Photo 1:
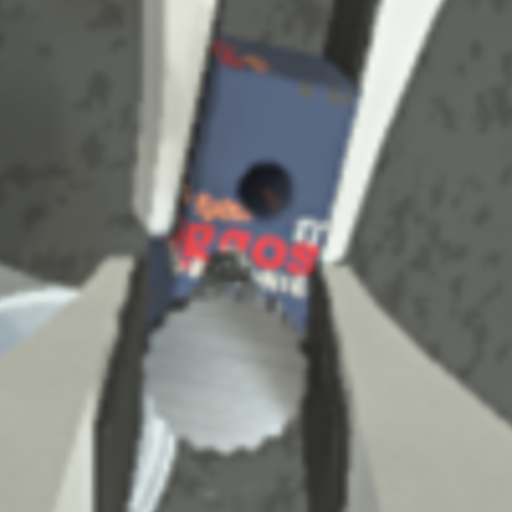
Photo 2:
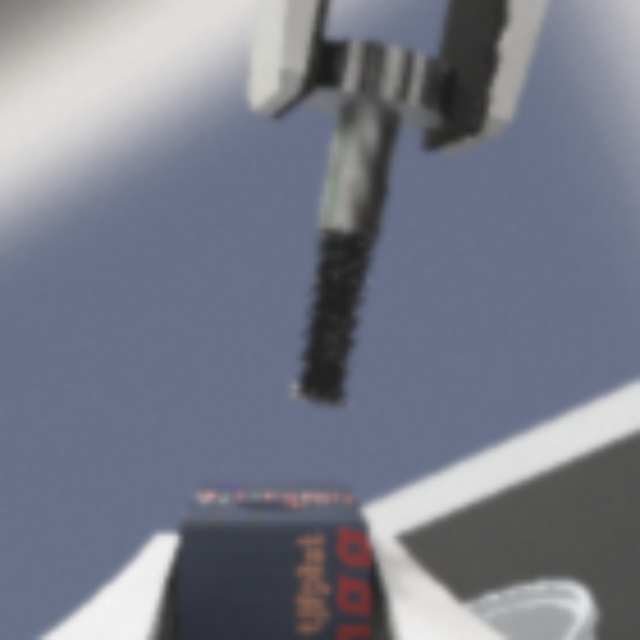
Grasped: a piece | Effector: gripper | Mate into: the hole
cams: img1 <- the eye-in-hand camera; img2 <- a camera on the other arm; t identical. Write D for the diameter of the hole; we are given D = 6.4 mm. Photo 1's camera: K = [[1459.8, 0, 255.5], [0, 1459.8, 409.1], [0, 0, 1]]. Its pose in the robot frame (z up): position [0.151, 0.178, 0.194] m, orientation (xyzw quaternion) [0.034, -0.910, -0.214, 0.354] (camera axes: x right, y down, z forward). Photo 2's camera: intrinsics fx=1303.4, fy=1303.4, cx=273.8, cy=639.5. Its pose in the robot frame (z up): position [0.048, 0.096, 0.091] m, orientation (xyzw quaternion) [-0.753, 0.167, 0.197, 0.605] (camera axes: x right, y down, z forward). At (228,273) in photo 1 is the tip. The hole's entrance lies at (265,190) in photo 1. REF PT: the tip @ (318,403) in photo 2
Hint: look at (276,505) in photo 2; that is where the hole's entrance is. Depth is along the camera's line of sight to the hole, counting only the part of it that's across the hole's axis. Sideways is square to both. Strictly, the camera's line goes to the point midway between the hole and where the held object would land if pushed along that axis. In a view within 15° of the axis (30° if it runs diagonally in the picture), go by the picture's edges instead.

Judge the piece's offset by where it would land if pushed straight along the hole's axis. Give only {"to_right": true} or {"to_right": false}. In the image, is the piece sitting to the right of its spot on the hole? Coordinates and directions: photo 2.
{"to_right": true}

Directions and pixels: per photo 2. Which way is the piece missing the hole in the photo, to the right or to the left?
It's missing it to the right.
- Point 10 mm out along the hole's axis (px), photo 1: (283,216)

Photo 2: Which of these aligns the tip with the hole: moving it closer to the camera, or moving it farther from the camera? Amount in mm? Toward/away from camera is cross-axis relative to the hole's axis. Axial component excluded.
7.5 mm closer

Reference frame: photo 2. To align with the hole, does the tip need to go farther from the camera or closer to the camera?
Closer
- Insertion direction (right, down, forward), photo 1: [-0.17, -0.40, 0.90]
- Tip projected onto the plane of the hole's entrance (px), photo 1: (215,247)
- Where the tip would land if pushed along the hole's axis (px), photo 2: (317,496)
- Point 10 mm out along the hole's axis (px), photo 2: (276,393)
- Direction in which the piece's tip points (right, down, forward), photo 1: [-0.01, -0.37, 0.93]
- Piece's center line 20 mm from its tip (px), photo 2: (357,186)
